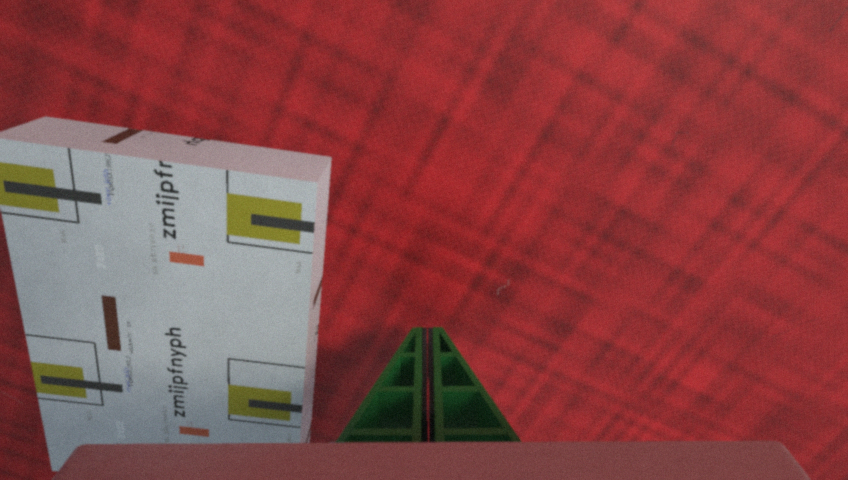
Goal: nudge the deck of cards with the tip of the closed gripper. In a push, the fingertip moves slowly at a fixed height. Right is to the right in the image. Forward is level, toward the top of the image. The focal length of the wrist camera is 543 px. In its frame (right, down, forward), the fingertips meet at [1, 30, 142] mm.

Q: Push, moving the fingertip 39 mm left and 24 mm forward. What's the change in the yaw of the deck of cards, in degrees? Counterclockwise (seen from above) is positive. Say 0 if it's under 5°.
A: 17

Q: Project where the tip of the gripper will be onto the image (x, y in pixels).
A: [266, 273]

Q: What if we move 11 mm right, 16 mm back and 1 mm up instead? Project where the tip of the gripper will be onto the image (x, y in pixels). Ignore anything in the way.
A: [468, 403]

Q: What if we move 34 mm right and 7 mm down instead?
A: [552, 339]

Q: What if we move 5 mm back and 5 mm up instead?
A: [428, 385]

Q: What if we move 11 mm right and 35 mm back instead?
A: [463, 453]

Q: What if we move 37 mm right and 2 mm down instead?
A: [565, 349]

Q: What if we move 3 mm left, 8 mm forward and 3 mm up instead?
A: [414, 336]
